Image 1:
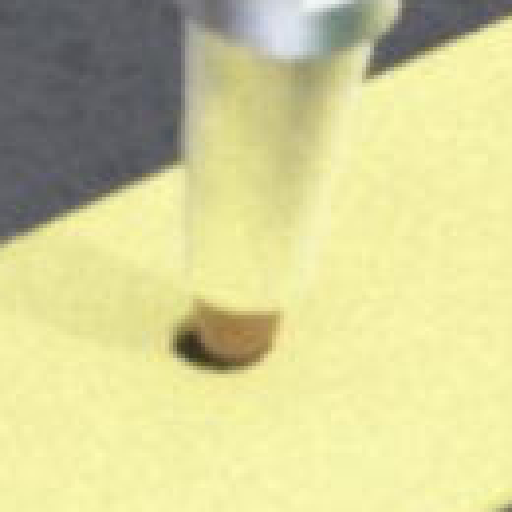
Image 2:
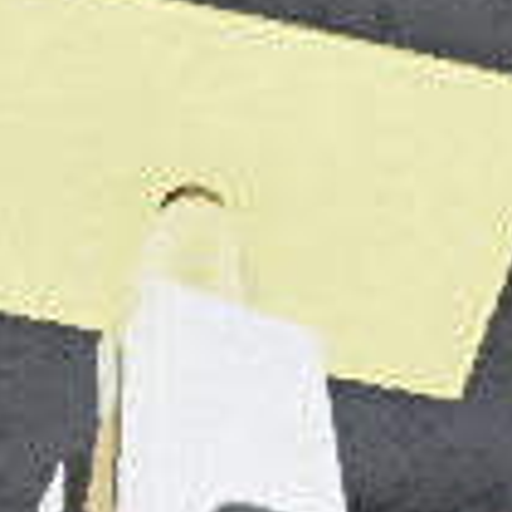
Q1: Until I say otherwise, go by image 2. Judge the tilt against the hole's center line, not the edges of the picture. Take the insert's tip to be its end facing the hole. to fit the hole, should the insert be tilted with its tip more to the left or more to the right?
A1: left

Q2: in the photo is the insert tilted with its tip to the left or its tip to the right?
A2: right

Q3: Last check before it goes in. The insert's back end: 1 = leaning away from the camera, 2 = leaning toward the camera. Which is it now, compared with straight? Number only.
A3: 2

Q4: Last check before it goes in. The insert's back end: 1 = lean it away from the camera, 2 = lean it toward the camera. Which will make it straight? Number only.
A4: 1

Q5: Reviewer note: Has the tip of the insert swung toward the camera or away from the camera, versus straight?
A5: The tip has swung 2° away from the camera.

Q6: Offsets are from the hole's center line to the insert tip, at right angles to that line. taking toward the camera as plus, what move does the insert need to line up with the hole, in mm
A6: -1.8 mm

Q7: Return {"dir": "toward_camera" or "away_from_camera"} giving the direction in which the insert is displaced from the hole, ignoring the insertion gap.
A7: {"dir": "toward_camera"}

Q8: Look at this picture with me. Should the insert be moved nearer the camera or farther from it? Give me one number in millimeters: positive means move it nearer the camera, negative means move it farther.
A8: -1.8 mm
